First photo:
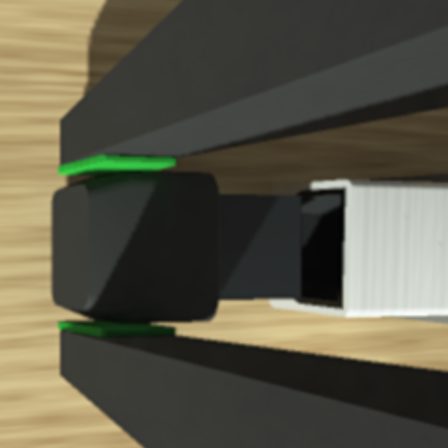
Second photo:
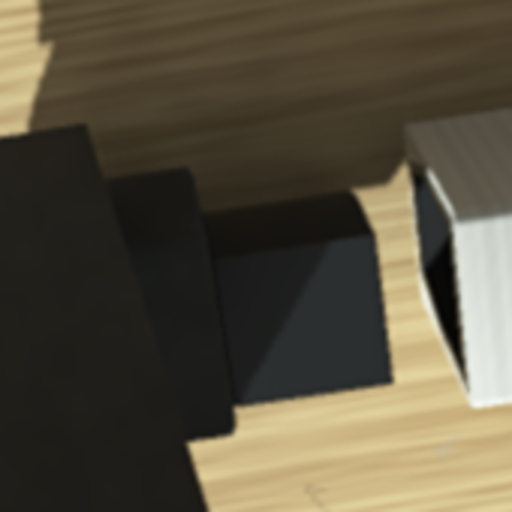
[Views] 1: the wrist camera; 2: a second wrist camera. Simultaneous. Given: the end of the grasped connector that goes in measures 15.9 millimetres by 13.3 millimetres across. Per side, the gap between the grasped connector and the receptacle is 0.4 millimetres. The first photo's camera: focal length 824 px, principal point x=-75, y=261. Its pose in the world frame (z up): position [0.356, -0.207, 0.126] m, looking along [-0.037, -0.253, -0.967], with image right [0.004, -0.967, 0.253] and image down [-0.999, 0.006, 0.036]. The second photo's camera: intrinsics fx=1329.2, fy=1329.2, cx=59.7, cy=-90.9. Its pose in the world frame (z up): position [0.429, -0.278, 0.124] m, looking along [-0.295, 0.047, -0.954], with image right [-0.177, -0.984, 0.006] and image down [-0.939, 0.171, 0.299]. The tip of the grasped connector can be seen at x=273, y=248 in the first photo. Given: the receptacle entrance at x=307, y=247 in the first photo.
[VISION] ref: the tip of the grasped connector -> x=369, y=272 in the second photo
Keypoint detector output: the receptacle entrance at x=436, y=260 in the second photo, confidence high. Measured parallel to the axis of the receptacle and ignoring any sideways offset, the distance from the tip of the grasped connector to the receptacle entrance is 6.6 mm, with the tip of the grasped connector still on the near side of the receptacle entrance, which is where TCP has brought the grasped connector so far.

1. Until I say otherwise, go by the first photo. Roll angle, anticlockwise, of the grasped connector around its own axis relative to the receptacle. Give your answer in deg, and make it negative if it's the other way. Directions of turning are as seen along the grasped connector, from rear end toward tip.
2
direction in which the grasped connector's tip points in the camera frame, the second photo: [0.99, -0.17, -0.05]
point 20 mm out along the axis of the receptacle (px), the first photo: x=199, y=246
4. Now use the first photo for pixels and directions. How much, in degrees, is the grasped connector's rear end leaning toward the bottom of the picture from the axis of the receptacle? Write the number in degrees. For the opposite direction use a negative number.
0
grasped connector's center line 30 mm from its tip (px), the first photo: x=103, y=247
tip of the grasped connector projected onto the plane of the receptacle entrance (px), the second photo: x=437, y=262
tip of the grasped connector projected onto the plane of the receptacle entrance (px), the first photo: x=308, y=248
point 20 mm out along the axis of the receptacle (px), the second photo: x=232, y=291
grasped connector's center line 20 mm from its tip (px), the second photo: x=166, y=304
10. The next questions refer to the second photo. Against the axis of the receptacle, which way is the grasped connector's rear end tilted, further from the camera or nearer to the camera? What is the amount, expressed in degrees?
0°
